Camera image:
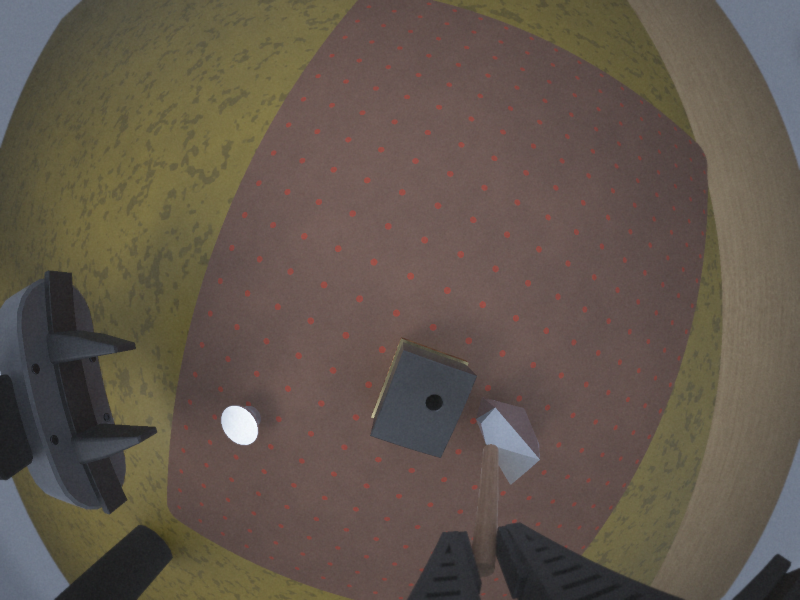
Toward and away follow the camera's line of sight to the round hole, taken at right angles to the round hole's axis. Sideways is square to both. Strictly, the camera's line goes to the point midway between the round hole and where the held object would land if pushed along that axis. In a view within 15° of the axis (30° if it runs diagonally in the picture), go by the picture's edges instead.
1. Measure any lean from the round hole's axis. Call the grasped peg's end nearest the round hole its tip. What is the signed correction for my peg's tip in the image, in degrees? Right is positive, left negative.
-16.4°

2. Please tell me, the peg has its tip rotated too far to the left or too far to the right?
Too far to the right.

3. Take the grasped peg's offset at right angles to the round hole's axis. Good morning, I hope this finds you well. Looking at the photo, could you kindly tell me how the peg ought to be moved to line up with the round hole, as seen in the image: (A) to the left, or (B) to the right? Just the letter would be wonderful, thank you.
A

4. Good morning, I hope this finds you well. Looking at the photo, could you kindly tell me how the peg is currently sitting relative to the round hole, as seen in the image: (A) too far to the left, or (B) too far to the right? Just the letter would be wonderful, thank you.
B

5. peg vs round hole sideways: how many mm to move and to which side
13.1 mm, left

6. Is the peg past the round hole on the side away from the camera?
Yes

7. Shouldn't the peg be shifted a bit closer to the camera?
Yes

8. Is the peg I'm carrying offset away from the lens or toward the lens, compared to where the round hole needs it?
It's offset away from the lens.
